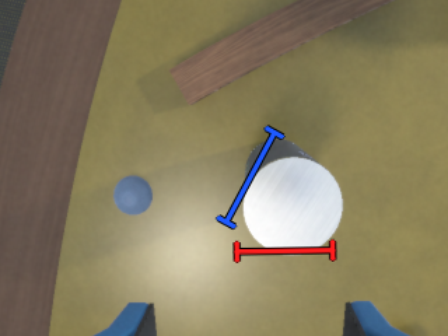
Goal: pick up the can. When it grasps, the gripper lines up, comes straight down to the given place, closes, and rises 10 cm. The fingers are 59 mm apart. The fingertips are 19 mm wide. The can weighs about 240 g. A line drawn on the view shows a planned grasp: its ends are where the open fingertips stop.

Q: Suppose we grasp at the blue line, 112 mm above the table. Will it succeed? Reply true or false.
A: false
